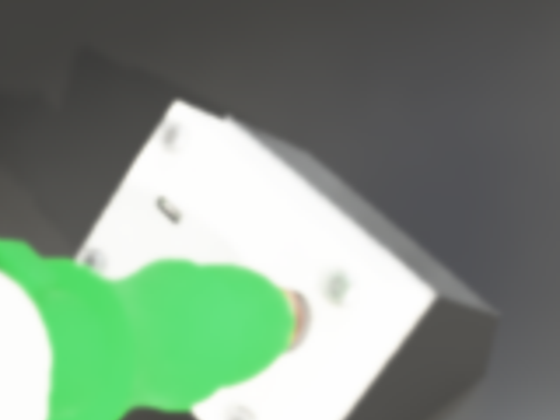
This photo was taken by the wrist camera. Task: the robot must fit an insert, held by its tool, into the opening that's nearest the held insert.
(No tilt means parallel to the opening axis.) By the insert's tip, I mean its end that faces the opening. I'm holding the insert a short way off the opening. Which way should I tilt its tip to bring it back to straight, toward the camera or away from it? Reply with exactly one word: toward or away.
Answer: toward
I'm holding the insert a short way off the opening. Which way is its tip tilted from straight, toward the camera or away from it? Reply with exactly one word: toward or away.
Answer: away
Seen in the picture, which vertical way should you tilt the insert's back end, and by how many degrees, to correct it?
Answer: Up, 8°
